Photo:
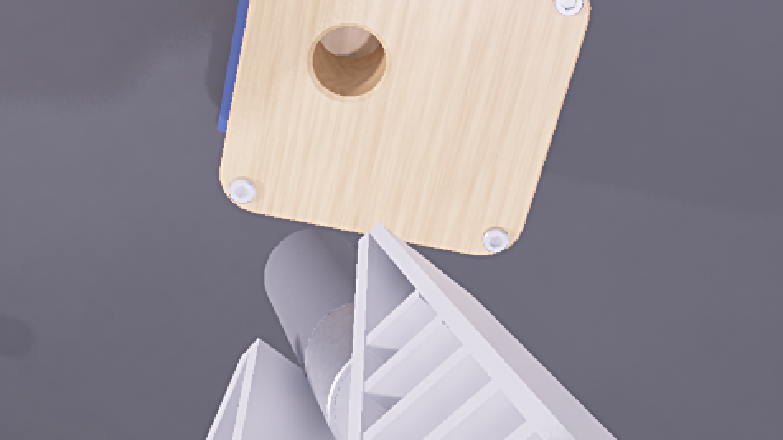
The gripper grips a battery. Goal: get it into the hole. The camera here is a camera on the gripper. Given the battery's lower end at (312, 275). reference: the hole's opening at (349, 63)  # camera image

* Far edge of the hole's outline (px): (346, 98)
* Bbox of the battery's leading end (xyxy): [264, 227, 360, 321]
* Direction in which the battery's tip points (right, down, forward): [-0.21, -0.25, 0.95]
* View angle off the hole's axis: 20 degrees
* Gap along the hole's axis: 84.3 mm
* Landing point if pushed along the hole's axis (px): (330, 69)
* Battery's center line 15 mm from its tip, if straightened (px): (307, 331)
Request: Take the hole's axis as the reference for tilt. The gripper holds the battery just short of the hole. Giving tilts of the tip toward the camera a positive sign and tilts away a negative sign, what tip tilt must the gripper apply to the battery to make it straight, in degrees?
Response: +15°
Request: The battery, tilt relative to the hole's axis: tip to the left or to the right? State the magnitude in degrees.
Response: 12 degrees left
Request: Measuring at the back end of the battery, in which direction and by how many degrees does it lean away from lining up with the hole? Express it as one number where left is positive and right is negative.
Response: -12°
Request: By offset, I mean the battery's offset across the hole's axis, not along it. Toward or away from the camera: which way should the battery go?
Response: Toward the camera
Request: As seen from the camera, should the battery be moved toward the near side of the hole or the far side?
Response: near
